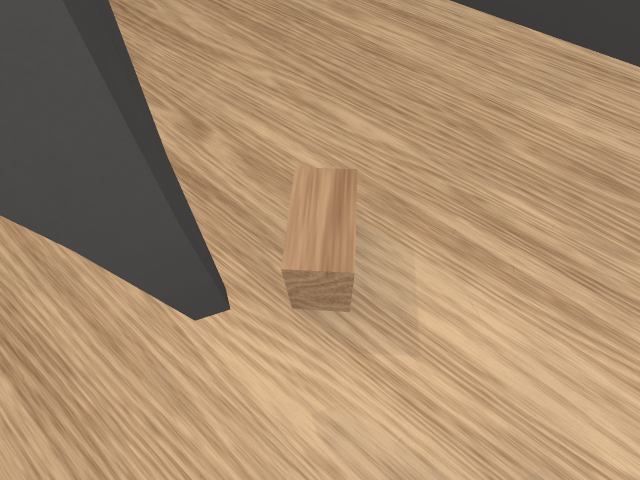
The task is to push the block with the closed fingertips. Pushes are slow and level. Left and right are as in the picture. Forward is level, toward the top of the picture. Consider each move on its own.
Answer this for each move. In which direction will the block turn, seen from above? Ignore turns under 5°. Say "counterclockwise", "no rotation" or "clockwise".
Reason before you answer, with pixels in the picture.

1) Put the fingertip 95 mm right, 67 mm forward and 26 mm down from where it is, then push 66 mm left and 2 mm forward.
Center of mass: (323, 241)
Path: (434, 193) to (304, 192)
Looking along the push, its line passes 22 mm right of the center of mass.
Pushing on the right turns it counterclockwise.
Answer: counterclockwise

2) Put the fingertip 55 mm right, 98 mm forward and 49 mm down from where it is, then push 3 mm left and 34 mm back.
Center of mass: (323, 241)
Path: (351, 177) to (348, 224)
Looking along the push, its line passes 13 mm left of the center of mass.
Pushing on the left turns it clockwise.
Answer: clockwise

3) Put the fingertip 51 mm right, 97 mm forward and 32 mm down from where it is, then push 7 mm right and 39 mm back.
Center of mass: (323, 241)
Path: (344, 159) to (360, 218)
Looking along the push, its line passes 20 mm left of the center of mass.
Pushing on the left turns it clockwise.
Answer: clockwise

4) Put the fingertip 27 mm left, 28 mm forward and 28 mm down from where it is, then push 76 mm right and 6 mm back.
Center of mass: (323, 241)
Path: (181, 269) to (346, 278)
Looking along the push, its line passes 24 mm right of the center of mass.
Pushing on the right turns it counterclockwise.
Answer: counterclockwise

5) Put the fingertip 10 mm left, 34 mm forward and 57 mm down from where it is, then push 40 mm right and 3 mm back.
Center of mass: (323, 241)
Path: (233, 283) to (307, 287)
Looking along the push, its line passes 17 mm right of the center of mass.
Pushing on the right turns it counterclockwise.
Answer: counterclockwise

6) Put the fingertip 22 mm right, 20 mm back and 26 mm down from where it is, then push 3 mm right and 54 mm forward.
Center of mass: (323, 241)
Path: (278, 377) to (292, 254)
Looking along the push, its line passes 13 mm left of the center of mass.
Pushing on the left turns it clockwise.
Answer: clockwise
